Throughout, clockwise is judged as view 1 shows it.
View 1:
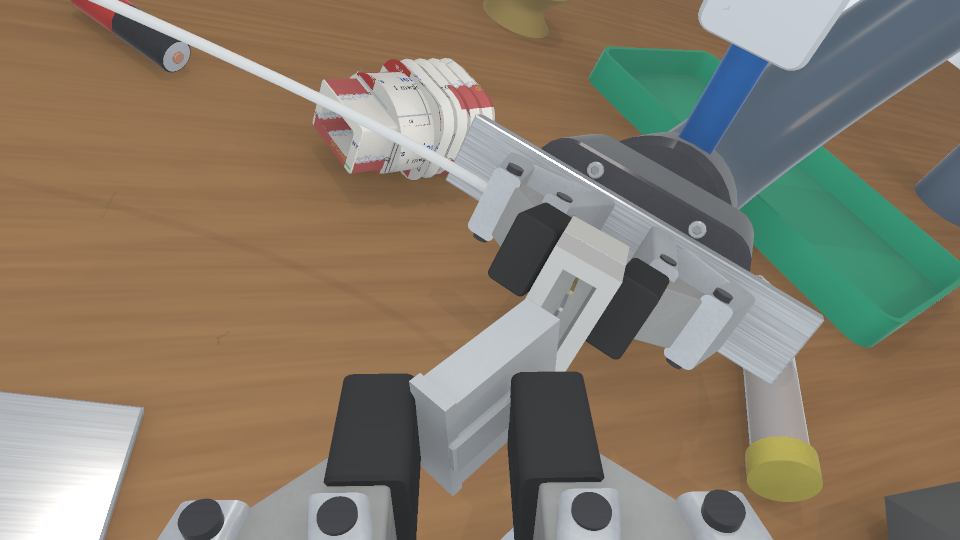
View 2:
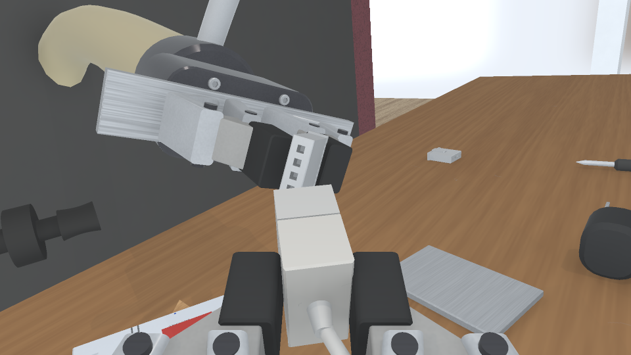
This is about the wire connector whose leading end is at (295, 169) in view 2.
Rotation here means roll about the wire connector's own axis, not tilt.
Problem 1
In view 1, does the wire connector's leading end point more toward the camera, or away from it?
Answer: Away
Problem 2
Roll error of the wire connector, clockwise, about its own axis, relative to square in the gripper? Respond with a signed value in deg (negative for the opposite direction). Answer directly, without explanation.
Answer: -2
